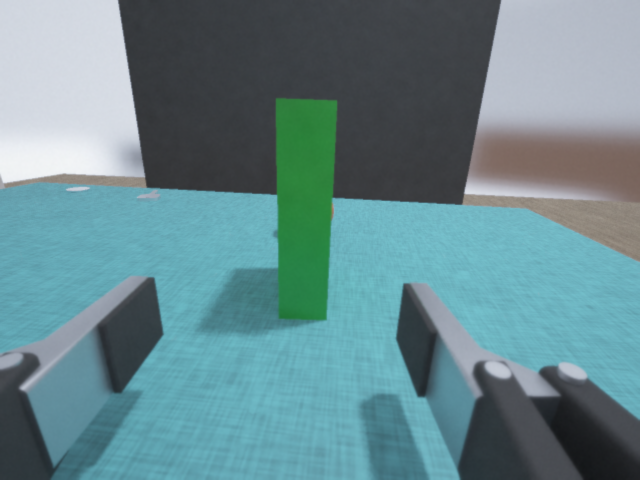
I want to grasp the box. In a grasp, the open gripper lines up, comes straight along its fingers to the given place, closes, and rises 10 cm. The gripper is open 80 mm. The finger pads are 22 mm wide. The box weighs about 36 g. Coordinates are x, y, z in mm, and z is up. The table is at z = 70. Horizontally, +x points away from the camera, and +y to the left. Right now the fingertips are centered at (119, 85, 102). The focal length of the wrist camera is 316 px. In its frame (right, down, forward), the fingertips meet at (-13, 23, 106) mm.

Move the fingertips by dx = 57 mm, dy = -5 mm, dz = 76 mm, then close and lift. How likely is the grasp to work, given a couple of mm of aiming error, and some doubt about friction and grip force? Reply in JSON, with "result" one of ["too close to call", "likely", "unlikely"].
{"result": "too close to call"}

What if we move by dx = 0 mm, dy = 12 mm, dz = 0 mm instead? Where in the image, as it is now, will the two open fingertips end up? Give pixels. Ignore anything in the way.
(123, 305) and (363, 310)

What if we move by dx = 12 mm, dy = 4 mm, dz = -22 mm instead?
(173, 338) and (376, 342)
